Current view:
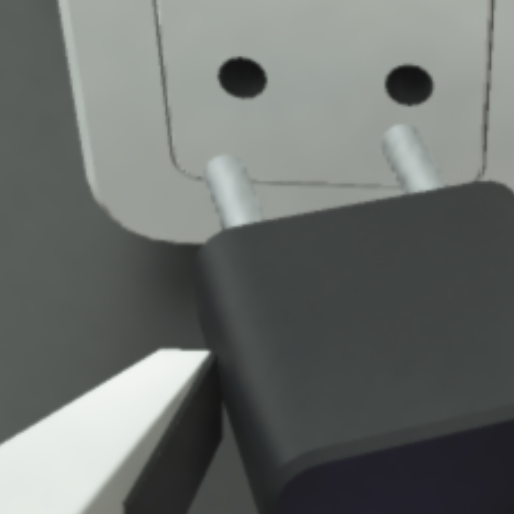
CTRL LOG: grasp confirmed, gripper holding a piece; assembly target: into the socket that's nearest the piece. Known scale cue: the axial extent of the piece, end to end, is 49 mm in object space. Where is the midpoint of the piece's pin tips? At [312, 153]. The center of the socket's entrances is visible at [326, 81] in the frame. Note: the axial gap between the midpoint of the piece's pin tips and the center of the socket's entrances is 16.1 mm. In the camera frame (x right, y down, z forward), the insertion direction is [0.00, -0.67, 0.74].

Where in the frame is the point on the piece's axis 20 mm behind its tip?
[364, 271]
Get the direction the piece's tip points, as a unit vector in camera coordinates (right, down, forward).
[-0.33, -0.65, 0.69]
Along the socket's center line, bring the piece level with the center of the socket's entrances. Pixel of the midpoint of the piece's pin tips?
[325, 70]
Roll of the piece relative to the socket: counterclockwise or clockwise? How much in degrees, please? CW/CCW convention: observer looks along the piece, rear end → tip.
1 degree counterclockwise
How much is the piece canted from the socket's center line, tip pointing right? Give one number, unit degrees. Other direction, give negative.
-19
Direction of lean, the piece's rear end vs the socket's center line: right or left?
right
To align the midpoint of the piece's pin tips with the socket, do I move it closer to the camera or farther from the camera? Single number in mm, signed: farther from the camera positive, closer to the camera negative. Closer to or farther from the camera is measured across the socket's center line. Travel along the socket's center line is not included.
1.5
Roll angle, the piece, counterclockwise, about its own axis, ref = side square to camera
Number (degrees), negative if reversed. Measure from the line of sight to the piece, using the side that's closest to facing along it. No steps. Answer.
-17
